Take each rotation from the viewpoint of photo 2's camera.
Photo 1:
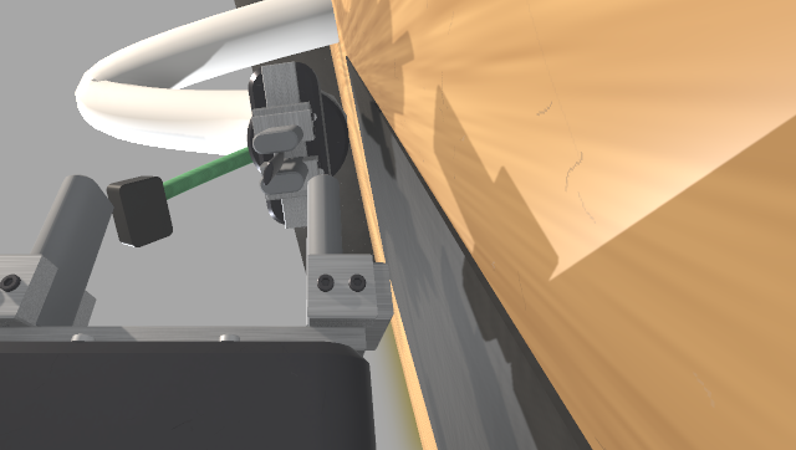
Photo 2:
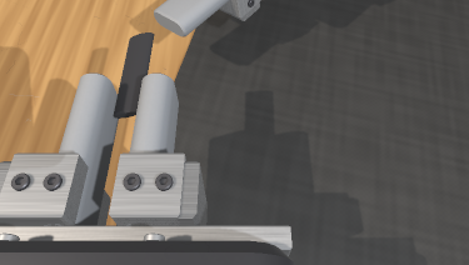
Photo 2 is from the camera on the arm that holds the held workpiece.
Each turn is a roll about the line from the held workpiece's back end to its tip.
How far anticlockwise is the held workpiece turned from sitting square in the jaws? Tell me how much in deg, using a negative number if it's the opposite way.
21.7
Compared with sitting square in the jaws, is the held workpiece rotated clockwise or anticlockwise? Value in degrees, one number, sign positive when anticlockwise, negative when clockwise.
21.7
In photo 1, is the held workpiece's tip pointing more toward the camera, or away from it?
Toward
